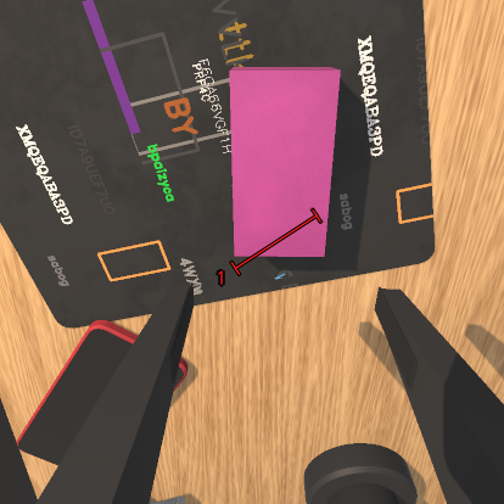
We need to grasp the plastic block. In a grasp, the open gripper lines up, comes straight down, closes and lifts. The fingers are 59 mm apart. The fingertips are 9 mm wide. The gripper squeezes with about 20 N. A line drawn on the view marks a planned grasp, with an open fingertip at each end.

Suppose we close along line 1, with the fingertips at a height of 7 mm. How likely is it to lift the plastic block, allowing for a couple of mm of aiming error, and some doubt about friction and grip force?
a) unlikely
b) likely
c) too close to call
a
